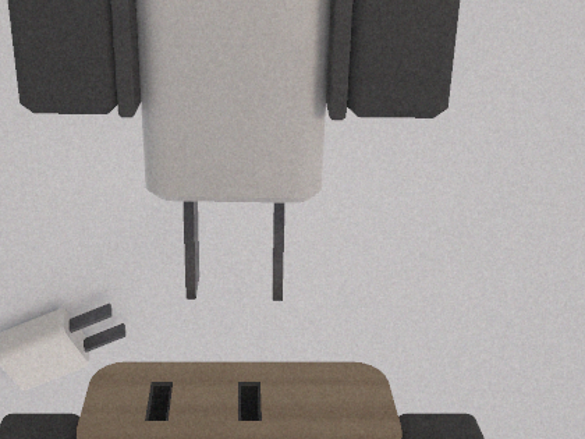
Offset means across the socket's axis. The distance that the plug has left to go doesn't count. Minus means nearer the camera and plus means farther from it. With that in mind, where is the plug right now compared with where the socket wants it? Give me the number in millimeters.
+12.5 mm
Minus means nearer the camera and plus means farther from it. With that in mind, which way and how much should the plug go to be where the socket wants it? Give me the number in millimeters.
-12.5 mm
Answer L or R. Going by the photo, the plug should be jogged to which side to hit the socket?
L
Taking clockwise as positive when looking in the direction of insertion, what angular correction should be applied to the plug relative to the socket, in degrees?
-2.0°
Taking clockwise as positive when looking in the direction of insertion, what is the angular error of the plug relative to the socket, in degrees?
2.0°
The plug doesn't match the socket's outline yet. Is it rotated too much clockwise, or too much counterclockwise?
It's rotated too much clockwise.
